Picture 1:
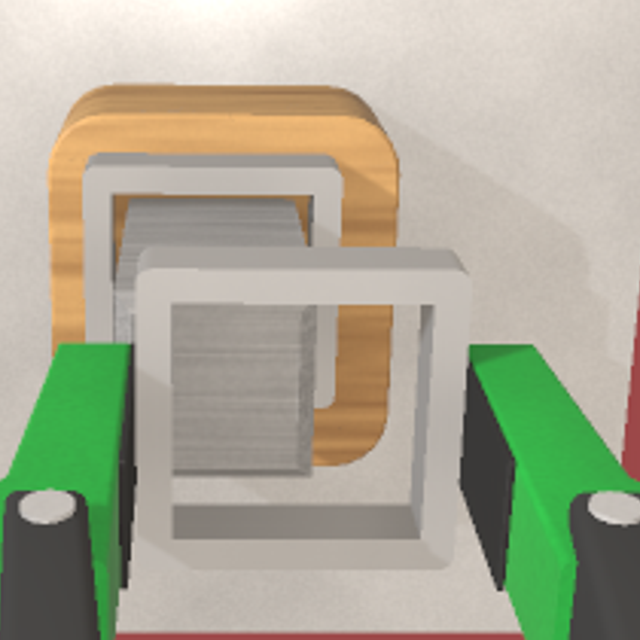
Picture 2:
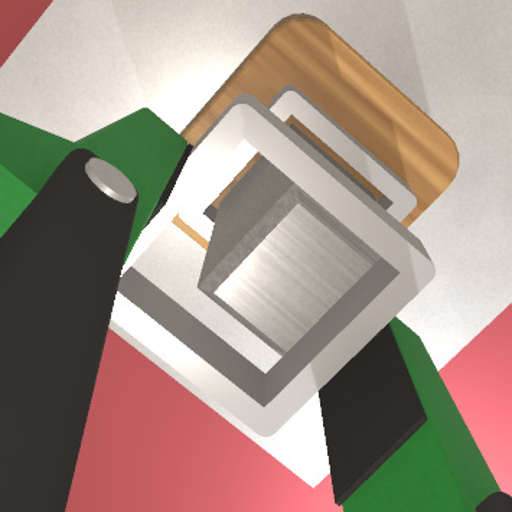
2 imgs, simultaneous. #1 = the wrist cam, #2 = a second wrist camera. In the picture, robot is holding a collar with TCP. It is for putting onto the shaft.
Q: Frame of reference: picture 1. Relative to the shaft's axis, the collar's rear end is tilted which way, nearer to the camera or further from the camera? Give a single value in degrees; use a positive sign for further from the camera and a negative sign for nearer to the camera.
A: 0

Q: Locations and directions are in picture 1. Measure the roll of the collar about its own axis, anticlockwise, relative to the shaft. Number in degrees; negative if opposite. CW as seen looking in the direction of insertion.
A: 0
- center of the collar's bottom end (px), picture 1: (294, 394)
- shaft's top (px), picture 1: (215, 392)
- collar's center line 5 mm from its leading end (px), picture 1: (297, 412)
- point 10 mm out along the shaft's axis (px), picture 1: (216, 429)
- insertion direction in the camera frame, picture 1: [-0.01, -0.29, 0.96]
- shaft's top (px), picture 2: (303, 288)
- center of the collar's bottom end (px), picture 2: (256, 254)
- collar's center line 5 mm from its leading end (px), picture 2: (255, 269)
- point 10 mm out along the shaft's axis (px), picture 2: (305, 322)
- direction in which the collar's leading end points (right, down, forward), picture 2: [0.03, -0.21, 0.98]
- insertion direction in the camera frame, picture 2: [0.03, -0.21, 0.98]
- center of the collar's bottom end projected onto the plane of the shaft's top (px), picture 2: (256, 252)
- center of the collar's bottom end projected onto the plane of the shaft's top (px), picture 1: (294, 391)

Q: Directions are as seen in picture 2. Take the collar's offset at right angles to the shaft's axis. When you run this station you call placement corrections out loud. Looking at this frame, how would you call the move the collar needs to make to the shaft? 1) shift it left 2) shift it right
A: 2

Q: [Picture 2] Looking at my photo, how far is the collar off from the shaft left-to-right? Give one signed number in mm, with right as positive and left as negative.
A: -7 mm

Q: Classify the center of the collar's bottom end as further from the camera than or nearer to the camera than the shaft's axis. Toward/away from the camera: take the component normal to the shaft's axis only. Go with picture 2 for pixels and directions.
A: nearer

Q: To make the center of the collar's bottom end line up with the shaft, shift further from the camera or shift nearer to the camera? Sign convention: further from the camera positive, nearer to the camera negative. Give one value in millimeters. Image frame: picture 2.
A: 6
